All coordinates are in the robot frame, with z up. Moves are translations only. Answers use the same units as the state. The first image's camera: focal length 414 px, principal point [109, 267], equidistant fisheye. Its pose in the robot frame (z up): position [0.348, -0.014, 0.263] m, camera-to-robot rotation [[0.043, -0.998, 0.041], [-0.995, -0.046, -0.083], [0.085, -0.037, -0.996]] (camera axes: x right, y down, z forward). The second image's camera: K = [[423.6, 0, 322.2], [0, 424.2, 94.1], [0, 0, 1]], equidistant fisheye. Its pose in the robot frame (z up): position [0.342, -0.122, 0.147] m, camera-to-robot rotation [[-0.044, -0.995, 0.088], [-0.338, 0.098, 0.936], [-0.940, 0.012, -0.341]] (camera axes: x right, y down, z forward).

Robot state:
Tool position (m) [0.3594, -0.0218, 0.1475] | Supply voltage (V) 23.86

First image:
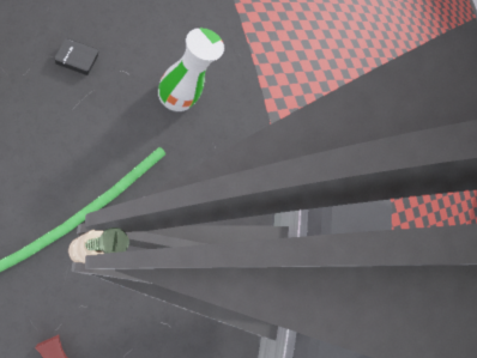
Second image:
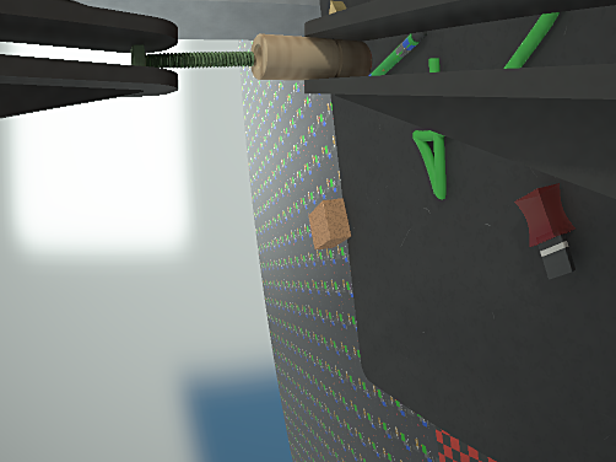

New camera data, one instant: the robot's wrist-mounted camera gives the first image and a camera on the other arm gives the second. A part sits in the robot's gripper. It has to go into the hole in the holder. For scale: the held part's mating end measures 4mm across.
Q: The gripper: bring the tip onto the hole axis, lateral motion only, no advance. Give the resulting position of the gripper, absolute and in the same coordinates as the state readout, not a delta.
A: [0.3594, -0.0249, 0.1470]
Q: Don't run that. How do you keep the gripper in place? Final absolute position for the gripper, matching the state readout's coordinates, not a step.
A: [0.3594, -0.0218, 0.1475]
